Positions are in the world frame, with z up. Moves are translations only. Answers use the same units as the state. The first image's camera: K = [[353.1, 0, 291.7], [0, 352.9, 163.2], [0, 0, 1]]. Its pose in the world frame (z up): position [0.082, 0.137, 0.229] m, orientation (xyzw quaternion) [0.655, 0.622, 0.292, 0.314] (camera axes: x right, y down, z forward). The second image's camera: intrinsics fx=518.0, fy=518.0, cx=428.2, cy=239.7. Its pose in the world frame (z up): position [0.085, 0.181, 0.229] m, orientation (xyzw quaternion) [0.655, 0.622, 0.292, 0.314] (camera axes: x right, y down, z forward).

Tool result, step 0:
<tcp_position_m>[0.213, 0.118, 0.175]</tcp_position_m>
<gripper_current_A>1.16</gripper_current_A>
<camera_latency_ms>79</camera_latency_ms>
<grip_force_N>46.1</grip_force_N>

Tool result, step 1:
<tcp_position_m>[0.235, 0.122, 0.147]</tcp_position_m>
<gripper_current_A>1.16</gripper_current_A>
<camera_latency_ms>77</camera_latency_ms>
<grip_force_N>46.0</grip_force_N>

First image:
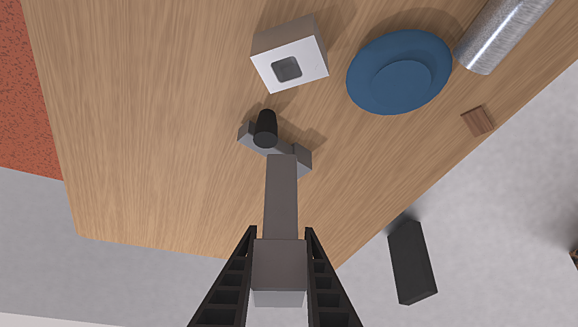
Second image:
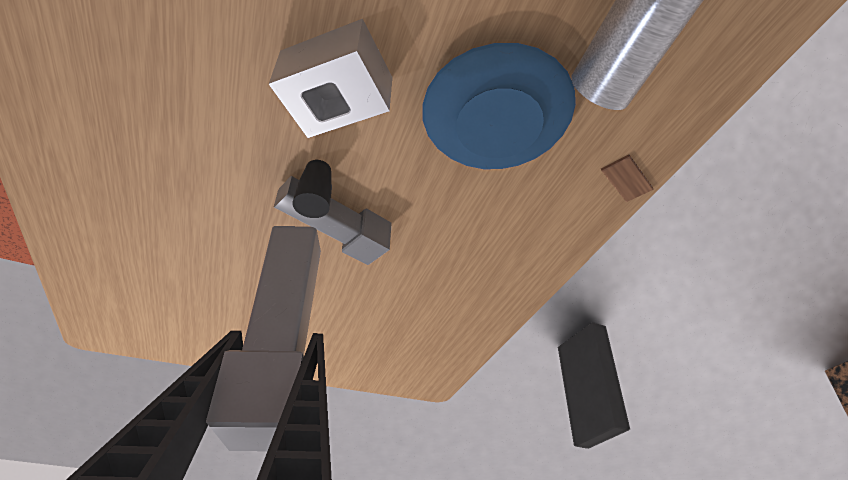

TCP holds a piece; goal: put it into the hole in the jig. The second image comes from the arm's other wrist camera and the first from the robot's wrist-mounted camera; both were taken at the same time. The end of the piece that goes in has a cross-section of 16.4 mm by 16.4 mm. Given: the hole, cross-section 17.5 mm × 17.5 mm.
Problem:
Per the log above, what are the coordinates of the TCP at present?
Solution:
[0.235, 0.122, 0.147]

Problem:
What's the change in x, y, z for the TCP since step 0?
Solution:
[0.022, 0.004, -0.028]

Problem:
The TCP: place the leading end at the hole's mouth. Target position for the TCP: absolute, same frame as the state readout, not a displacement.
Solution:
[0.229, 0.124, 0.070]

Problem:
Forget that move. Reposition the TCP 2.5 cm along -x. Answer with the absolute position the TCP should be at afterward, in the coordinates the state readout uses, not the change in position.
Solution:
[0.210, 0.122, 0.147]
